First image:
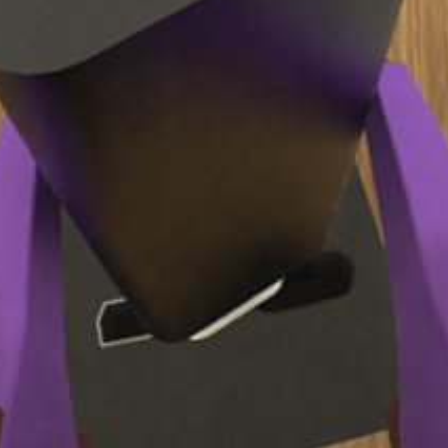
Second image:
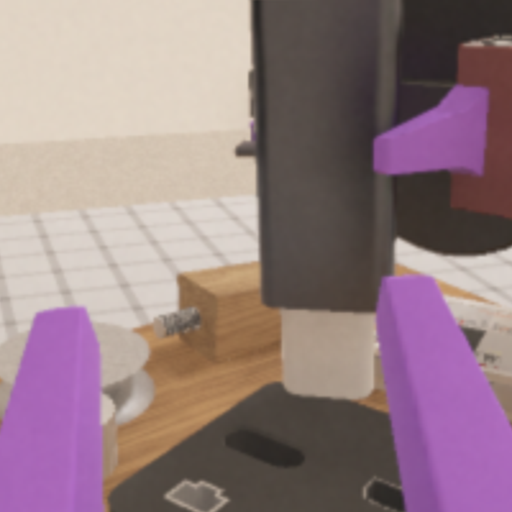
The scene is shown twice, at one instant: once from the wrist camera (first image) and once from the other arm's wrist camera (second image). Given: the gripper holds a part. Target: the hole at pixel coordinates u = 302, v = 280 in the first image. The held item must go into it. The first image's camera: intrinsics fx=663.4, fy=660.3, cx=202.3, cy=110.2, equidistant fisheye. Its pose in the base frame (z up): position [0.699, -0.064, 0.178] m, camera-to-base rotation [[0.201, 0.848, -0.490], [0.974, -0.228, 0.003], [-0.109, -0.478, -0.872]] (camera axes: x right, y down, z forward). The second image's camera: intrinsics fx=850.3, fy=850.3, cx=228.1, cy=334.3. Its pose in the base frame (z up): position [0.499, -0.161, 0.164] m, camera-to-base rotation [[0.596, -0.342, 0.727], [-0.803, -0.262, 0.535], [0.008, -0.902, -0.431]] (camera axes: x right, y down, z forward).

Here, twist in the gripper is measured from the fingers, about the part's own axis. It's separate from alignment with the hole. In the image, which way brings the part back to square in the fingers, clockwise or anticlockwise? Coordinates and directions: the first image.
clockwise

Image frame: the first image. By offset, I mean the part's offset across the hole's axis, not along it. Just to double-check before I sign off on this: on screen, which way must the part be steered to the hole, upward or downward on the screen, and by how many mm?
Upward, 7.6 mm

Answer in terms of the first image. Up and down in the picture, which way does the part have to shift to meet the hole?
Up

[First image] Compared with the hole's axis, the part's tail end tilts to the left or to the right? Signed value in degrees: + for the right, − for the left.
3.1

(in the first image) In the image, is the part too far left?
Yes

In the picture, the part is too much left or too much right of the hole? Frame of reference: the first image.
Too much left

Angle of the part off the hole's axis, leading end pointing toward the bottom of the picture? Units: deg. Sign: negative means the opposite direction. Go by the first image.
1.8

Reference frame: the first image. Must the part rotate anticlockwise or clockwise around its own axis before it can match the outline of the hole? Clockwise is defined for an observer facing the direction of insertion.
clockwise

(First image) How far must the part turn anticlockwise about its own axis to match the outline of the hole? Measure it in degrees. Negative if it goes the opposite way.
-21.2
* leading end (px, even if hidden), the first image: [226, 294]
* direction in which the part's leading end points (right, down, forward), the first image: [0.06, 0.51, 0.86]
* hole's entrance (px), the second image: [264, 445]
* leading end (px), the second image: [327, 388]
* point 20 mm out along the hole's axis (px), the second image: [266, 382]
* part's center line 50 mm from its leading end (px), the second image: [327, 200]
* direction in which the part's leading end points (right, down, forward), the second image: [0.05, 0.91, 0.41]
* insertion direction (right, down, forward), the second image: [-0.01, 0.90, 0.43]
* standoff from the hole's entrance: 21.9 mm
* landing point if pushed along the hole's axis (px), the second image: [323, 458]
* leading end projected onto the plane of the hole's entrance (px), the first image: [233, 316]
